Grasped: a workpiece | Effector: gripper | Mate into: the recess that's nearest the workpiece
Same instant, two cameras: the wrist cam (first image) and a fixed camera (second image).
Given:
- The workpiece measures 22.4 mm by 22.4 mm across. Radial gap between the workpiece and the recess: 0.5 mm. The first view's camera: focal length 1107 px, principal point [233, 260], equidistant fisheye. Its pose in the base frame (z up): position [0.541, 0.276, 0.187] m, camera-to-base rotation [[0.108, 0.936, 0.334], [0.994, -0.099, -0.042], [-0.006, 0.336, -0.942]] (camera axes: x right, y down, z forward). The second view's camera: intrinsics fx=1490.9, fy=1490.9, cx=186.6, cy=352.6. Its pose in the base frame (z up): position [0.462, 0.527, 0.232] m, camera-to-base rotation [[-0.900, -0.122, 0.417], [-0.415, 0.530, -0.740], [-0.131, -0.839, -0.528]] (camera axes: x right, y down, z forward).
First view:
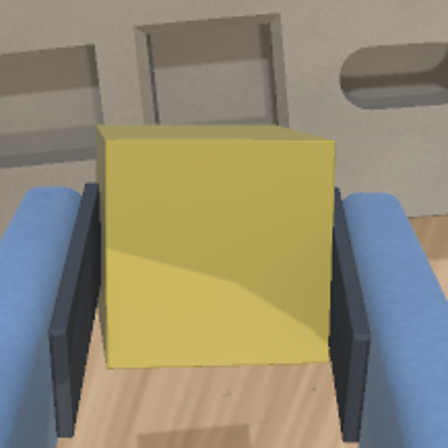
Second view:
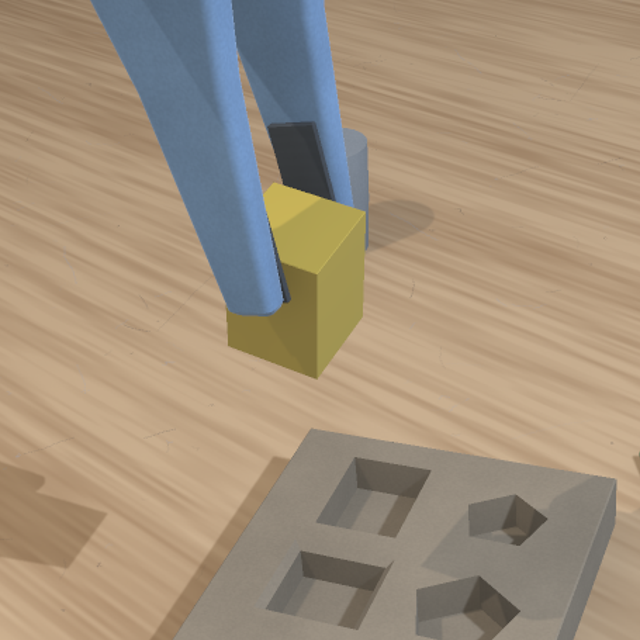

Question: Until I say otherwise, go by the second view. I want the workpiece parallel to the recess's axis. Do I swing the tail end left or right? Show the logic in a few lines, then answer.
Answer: Leading end at [295, 331]
30 mm back along its center line: [294, 230]
If it were straight, that would be at [283, 214]
The difference has a component of 9.6 px right
At about 4.69 px/mm, that's 9.6 / 4.69 = 2.0 mm
Its tail end leans asin(2.0 / 30) = 4° that way, so its leading end points left
=> left
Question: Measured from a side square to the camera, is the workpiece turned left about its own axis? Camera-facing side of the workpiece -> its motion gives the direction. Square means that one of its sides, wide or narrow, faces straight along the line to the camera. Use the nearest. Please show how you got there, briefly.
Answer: Across its leading end, its midline runs from [252, 316] to [340, 348]
Square to the camera, that would run from [246, 332] to [345, 331]
So it's rolled about 29° left
=> yes
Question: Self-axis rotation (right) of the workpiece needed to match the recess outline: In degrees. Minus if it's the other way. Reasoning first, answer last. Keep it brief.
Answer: Across its leading end, its midline runs from [252, 316] to [340, 348]
Matched to the recess, that would run from [250, 319] to [342, 344]
So it's rolled about 7° left
=> 7
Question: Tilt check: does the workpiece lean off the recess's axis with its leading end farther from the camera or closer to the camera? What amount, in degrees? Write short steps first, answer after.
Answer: If it were straight, the workpiece would be seen about 58° from end-on
It's seen about 46° from end-on
Its tail end leans 58 - 46 = 12° closer to the camera, so its leading end points farther from the camera
=> farther, 12 deg
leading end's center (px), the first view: [186, 214]
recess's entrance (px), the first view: [213, 91]
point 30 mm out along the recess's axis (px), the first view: [209, 126]
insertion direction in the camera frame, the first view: [0.01, -0.34, 0.94]
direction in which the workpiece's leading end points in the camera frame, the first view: [-0.15, -0.17, 0.97]
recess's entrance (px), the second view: [325, 582]
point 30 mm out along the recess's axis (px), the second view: [315, 487]
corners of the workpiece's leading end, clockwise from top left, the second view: [276, 286], [362, 317], [317, 380], [228, 346]
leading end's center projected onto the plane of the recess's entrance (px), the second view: [322, 576]
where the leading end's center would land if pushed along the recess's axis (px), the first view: [204, 99]
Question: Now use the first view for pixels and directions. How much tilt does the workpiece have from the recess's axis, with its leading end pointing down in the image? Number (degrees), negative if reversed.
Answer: 10
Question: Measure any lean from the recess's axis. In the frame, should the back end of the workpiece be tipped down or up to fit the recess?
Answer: down
